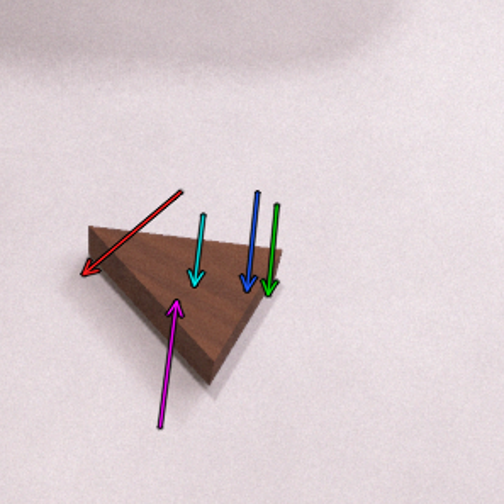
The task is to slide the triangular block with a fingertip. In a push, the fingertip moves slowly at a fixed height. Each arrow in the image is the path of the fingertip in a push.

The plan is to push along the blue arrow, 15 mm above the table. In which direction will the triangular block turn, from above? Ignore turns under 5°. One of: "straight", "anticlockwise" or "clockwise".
clockwise
